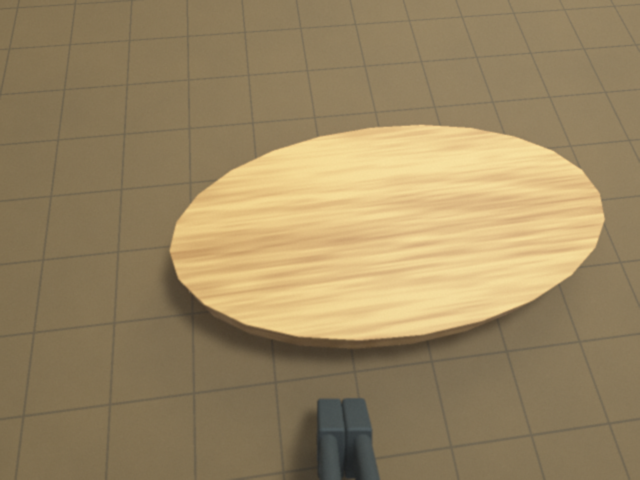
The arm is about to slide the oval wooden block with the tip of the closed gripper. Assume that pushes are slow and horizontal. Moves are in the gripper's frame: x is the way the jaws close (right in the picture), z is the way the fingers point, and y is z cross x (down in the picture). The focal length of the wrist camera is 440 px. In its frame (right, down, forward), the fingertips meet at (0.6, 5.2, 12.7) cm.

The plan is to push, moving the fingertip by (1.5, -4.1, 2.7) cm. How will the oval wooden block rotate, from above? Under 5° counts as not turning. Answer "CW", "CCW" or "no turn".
no turn
